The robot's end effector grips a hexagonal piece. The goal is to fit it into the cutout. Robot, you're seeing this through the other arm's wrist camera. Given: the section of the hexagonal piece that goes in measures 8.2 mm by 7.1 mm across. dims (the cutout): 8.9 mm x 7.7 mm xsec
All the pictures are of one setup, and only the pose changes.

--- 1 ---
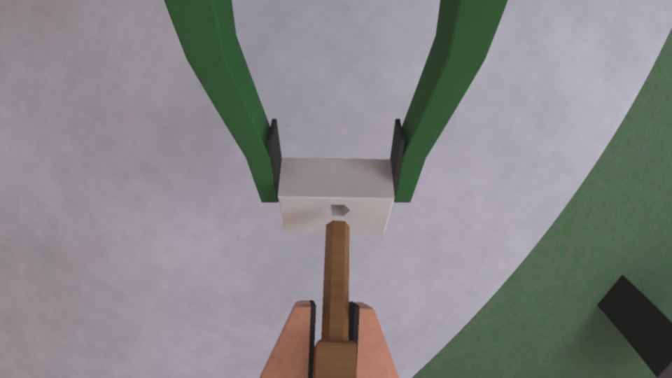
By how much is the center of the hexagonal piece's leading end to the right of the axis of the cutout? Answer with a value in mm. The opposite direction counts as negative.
0.0
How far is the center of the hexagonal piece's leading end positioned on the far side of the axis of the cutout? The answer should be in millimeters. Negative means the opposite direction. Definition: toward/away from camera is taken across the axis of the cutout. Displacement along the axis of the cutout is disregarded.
-0.2
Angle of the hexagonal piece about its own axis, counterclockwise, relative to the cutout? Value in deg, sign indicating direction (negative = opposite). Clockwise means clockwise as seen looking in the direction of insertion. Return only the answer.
-6
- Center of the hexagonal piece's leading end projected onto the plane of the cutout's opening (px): (337, 210)
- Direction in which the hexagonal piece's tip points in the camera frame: [0.03, -0.83, 0.56]

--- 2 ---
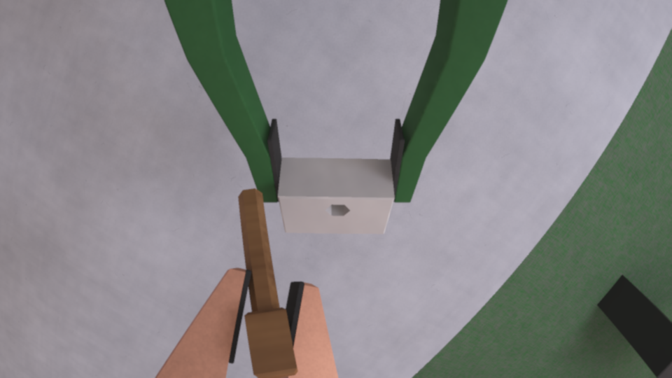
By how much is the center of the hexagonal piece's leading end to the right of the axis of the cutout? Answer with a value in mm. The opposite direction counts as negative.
-30.3
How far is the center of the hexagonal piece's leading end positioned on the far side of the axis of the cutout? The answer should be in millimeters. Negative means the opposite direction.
-7.5
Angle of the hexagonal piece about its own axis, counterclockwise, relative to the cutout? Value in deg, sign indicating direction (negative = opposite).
-3
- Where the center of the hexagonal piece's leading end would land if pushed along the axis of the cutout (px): (250, 192)
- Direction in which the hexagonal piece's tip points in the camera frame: [-0.22, -0.83, 0.52]

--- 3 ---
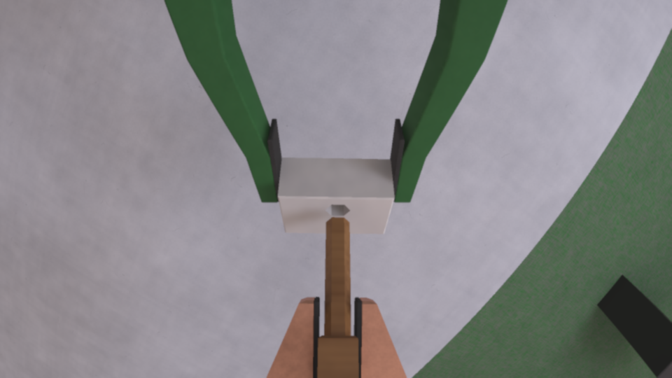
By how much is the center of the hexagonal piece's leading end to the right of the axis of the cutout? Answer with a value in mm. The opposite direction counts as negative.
0.0
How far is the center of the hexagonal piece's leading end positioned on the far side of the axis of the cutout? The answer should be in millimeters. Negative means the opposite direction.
0.0
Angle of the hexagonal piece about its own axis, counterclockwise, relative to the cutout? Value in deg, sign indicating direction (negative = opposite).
0
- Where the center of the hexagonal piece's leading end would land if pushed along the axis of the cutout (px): (337, 210)
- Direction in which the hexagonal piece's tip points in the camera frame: [0.00, -0.83, 0.56]

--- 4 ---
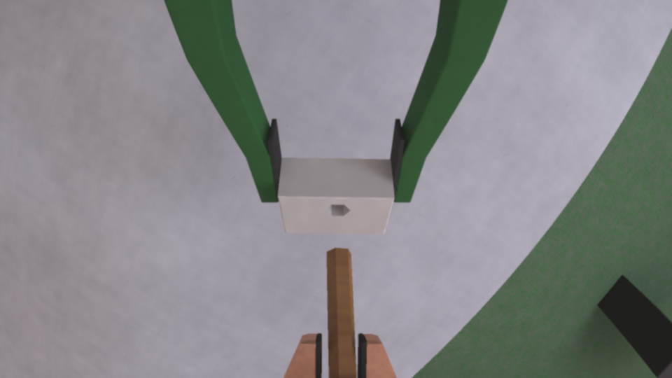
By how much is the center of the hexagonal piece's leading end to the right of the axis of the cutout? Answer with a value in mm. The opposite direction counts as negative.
0.4
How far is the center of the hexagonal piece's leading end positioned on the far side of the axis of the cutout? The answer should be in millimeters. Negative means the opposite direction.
-3.7
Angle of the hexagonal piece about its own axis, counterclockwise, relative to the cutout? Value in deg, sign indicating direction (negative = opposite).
-13
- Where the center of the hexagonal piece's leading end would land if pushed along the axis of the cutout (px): (338, 204)
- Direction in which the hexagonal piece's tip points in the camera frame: [-0.02, -0.83, 0.56]

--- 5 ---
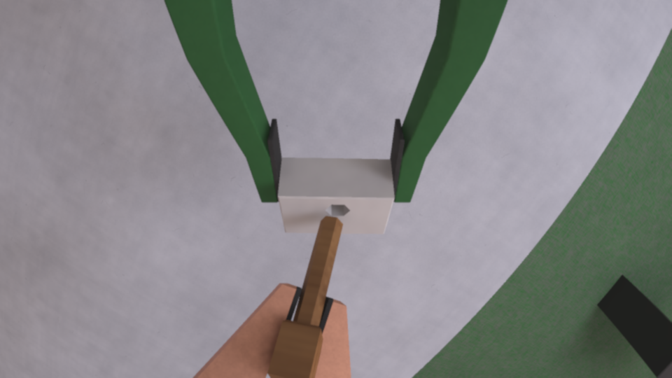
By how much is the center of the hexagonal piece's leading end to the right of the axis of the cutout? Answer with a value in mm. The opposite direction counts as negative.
-2.1
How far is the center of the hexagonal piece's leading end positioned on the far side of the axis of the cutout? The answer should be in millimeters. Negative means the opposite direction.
3.4
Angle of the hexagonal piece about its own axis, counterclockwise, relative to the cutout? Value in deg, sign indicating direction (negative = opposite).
4
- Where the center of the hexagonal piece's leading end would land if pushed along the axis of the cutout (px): (331, 215)
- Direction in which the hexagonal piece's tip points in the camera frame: [0.20, -0.74, 0.64]
